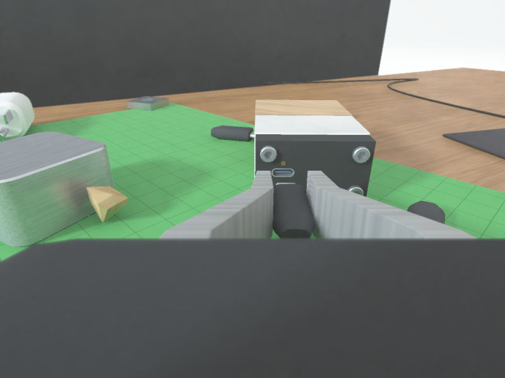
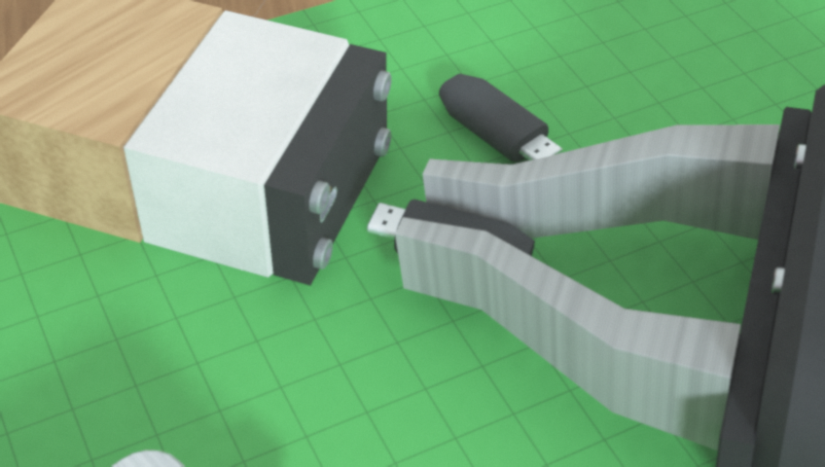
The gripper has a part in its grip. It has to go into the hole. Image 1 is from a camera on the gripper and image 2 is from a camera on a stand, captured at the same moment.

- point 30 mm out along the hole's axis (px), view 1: [288, 207]
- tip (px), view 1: [286, 185]
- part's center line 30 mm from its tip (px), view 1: [293, 226]
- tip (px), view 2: [373, 217]
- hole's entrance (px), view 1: [282, 172]
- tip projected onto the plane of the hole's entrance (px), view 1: [284, 174]
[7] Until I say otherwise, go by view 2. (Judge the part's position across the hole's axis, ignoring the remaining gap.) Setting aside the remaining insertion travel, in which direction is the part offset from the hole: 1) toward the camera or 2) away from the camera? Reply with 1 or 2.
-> 2
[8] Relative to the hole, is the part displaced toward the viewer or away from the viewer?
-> Away from the viewer
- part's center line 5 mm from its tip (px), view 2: [394, 222]
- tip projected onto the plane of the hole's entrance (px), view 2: [329, 205]
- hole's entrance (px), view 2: [328, 204]
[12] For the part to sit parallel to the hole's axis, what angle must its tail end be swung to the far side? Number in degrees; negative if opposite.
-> -1
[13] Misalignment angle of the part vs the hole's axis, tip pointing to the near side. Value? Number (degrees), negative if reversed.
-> 1
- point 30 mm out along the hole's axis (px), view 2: [457, 239]
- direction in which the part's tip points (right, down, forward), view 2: [-0.95, -0.25, 0.20]
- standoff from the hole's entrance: 1.03 cm
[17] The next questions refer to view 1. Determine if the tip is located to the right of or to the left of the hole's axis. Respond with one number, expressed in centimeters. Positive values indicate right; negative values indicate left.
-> 0.04
